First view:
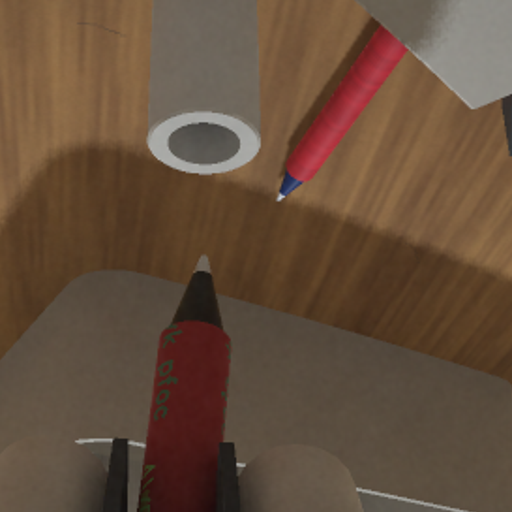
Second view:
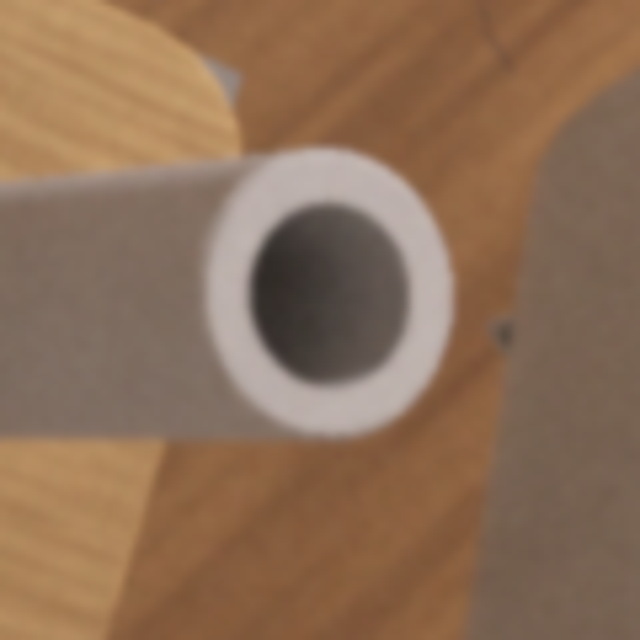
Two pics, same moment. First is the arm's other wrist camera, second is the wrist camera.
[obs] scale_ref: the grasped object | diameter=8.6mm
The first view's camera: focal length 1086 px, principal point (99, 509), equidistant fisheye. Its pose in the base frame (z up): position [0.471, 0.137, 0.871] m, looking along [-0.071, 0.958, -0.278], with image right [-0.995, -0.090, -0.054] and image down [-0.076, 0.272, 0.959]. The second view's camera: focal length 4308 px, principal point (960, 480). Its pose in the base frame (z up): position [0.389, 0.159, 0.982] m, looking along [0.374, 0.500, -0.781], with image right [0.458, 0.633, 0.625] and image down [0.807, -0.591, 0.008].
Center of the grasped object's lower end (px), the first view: (204, 257)
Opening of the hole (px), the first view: (204, 144)
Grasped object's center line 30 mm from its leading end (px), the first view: (182, 464)
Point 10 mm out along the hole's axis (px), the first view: (203, 205)
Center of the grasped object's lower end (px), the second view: (493, 326)
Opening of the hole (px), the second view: (330, 295)
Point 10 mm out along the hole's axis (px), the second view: (430, 290)
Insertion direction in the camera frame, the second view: [-0.62, -0.01, 0.78]
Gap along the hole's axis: 19.6 mm
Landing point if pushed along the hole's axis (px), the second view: (291, 334)
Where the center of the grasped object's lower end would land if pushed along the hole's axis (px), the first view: (205, 130)
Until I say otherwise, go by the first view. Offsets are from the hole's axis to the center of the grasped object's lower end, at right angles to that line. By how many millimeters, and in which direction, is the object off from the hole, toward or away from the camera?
3.2 mm toward the camera
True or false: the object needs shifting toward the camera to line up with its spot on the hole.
False
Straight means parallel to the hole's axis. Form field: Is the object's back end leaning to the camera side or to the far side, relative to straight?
The back end leans 11° to the camera side.
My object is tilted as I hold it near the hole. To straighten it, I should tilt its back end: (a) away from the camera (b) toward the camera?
a
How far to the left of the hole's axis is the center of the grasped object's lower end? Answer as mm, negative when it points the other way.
-0.2
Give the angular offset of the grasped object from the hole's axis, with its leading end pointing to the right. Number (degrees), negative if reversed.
4
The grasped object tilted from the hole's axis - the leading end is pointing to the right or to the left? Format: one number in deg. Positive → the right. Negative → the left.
4
